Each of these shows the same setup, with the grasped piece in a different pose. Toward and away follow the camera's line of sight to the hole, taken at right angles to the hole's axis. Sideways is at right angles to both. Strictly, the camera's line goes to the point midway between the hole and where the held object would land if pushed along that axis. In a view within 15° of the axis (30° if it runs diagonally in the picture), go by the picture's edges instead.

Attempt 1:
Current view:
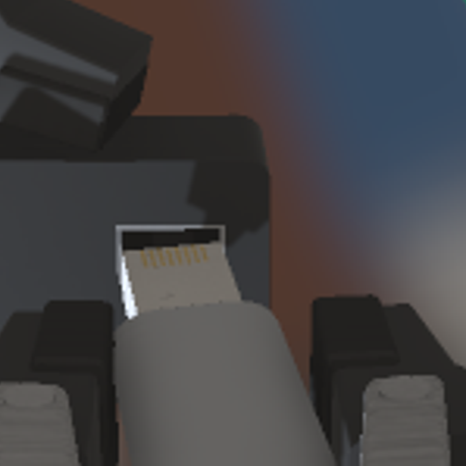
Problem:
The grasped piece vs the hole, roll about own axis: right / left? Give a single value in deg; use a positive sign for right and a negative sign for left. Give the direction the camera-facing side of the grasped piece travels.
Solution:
0

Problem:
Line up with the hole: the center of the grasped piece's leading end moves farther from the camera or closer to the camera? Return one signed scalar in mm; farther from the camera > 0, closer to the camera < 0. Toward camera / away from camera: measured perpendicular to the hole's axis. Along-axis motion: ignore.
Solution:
0.0

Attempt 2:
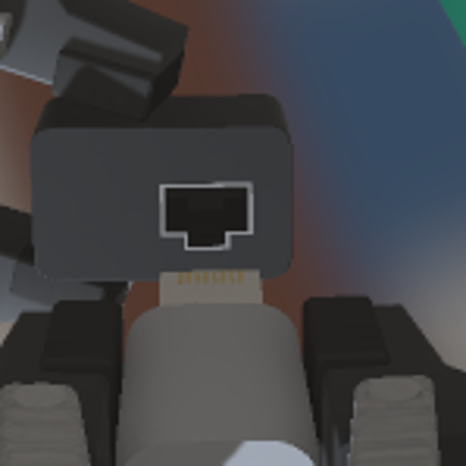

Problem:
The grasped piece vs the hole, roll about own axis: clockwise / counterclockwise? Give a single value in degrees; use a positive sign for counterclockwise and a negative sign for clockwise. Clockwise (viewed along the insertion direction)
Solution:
0

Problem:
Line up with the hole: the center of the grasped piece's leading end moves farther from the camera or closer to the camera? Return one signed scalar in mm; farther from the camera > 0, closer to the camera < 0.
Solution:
0.0

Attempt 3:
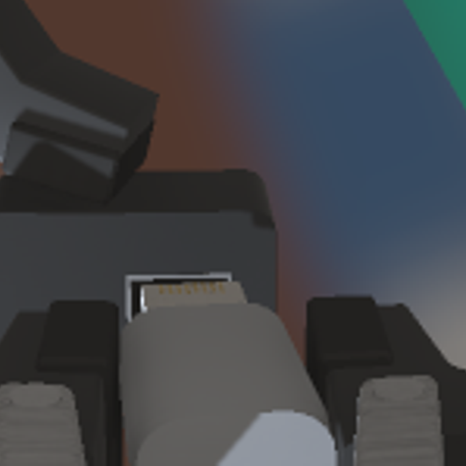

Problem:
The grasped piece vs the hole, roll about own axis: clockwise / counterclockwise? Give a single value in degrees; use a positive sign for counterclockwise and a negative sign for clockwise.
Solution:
0

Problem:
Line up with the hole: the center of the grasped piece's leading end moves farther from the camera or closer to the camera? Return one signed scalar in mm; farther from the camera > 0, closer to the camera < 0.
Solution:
1.7

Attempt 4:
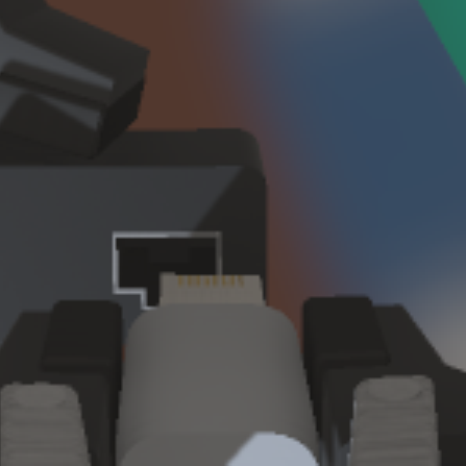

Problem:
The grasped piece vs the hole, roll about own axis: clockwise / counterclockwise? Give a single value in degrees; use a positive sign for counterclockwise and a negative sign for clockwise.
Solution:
-2

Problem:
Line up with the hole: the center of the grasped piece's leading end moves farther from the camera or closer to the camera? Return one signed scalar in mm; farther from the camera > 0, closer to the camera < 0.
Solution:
-4.3

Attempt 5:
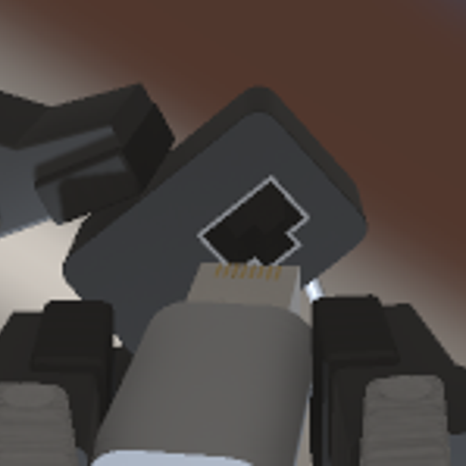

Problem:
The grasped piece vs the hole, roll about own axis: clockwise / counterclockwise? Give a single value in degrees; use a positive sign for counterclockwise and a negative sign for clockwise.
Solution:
-40

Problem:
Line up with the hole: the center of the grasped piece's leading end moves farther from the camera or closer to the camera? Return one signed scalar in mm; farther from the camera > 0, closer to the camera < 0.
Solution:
-2.0

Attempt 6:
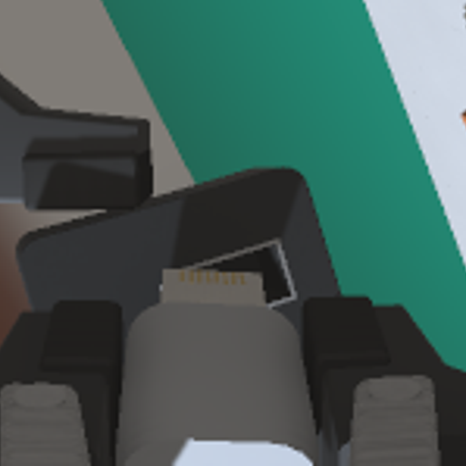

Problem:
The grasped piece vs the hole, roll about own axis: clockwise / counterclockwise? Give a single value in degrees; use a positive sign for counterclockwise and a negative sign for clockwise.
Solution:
-19

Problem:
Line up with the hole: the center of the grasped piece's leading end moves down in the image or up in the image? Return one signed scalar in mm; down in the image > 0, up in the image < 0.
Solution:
-1.1

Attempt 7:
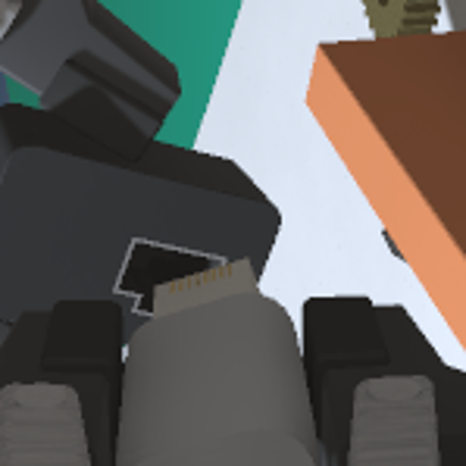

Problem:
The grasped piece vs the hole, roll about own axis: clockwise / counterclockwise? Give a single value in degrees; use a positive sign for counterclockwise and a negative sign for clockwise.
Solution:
39

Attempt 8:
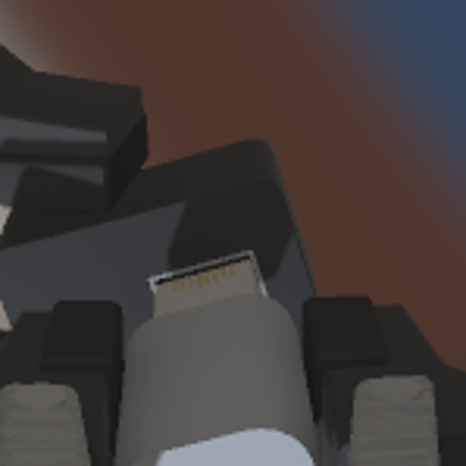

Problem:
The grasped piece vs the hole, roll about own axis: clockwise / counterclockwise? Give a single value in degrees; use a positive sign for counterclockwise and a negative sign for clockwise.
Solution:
0

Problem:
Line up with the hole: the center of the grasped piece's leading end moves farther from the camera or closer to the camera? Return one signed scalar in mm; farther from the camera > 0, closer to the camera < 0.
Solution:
0.0
